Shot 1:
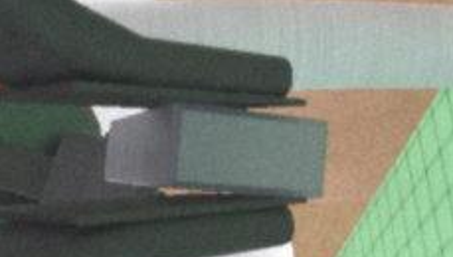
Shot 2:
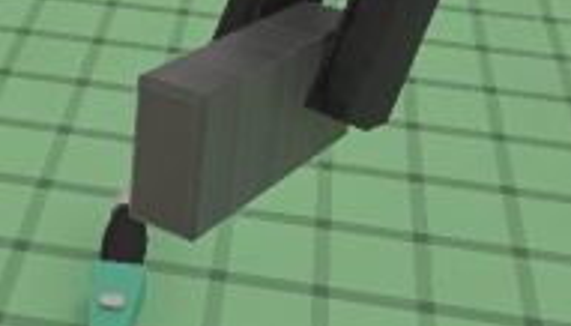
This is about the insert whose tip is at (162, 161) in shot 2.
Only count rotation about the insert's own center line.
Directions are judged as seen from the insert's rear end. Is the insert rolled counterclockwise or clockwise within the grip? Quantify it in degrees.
clockwise, 6.0°
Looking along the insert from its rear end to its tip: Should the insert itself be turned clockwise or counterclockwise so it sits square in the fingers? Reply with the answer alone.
counterclockwise
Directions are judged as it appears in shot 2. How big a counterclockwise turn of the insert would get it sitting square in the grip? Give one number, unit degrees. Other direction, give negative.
-6.0
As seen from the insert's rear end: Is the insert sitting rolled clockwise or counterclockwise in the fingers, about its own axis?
clockwise
